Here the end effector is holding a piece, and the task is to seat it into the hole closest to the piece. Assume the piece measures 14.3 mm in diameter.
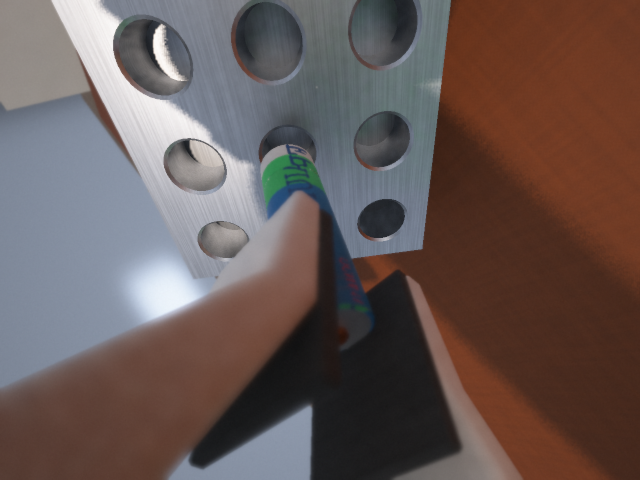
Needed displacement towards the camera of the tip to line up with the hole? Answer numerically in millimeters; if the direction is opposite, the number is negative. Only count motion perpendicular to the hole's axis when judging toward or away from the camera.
-1

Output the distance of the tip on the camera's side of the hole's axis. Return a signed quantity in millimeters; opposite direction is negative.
1

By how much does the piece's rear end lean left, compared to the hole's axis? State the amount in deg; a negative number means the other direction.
-9

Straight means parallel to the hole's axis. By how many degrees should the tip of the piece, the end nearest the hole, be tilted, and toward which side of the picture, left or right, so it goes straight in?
9° to the right

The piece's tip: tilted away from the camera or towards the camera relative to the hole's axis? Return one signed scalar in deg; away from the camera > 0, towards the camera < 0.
-6

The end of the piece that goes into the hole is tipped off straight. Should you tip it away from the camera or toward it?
away

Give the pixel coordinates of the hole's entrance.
[289, 155]

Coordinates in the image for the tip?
[287, 168]

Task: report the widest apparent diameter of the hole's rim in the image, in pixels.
55

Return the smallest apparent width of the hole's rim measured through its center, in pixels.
52

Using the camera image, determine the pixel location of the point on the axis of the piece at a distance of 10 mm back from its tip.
[293, 190]

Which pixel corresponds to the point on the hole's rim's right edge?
[316, 157]

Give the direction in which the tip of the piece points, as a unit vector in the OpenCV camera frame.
[-0.22, -0.69, 0.69]

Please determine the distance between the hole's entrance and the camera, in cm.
9.9 cm

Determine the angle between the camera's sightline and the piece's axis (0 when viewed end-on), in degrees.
31

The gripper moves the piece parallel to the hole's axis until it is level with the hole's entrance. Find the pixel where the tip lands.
[287, 151]

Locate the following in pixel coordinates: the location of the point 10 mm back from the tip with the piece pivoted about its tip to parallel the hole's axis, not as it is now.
[286, 186]
